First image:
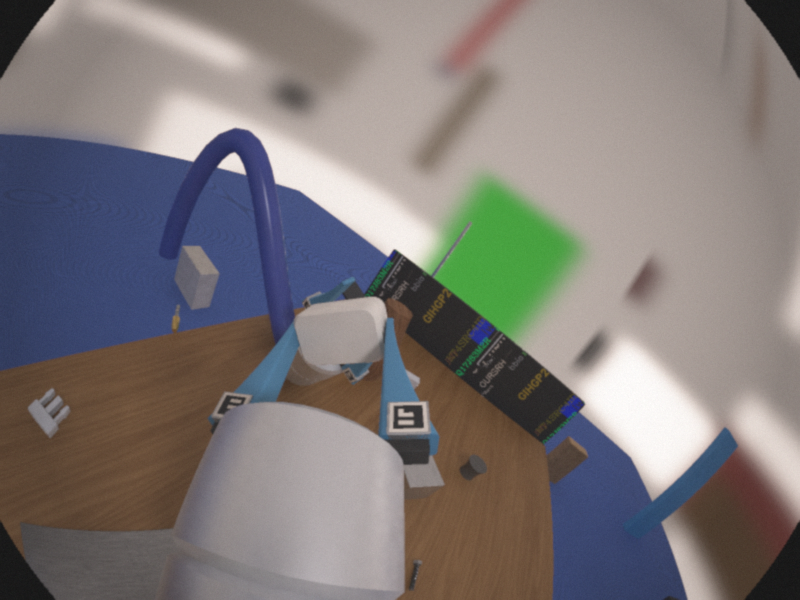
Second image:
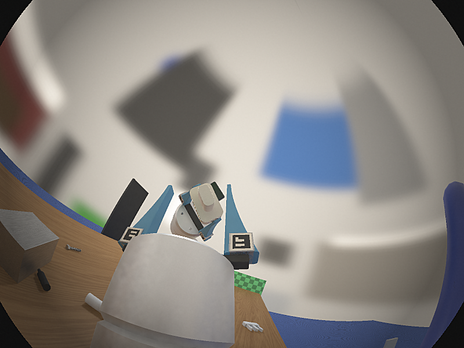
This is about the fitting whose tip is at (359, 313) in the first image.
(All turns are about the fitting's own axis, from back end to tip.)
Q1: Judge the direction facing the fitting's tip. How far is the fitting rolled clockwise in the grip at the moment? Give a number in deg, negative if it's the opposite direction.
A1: 8

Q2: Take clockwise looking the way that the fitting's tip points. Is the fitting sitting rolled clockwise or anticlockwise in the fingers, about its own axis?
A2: anticlockwise

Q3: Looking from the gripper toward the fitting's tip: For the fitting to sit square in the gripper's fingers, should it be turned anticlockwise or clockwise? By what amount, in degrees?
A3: 8 degrees clockwise

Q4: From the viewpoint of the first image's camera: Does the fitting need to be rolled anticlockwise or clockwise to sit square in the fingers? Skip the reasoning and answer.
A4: clockwise
